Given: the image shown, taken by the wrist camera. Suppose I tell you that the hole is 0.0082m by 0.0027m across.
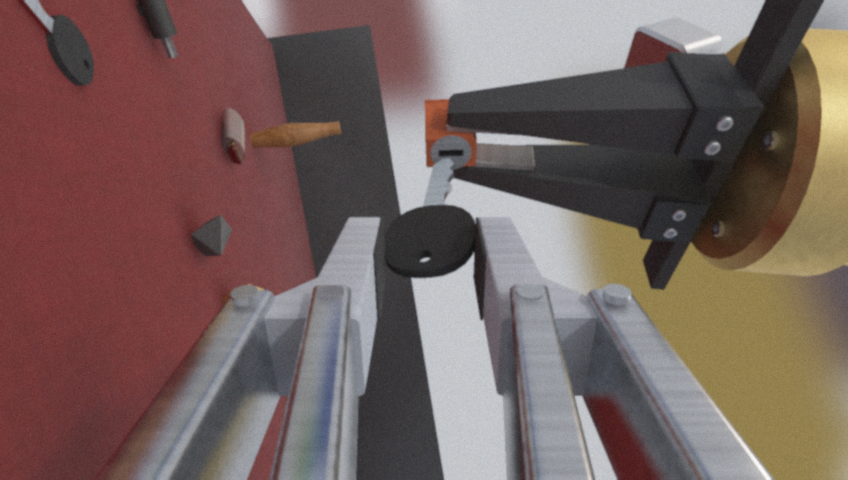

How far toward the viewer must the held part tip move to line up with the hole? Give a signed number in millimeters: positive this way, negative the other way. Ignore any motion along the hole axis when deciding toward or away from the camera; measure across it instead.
-4
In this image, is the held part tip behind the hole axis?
no
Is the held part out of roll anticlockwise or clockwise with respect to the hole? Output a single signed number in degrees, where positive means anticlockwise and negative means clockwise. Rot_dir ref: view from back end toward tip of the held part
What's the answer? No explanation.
11
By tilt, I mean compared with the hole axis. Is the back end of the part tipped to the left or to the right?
left
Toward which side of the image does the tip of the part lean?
Right
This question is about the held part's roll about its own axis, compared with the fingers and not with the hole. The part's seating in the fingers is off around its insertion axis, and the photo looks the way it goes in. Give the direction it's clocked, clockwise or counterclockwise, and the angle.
counterclockwise, 12°
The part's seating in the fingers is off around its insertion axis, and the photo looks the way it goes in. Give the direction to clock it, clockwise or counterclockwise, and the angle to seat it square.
clockwise, 12°
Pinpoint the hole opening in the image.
[450, 153]
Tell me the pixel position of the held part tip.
[446, 161]
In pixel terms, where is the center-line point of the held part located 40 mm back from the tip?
[425, 255]
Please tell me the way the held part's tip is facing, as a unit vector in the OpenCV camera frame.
[0.16, -0.70, 0.70]
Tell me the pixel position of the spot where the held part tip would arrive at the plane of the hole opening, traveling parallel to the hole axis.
[445, 141]
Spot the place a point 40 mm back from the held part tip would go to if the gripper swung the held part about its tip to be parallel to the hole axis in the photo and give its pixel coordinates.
[453, 256]
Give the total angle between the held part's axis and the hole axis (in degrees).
10°
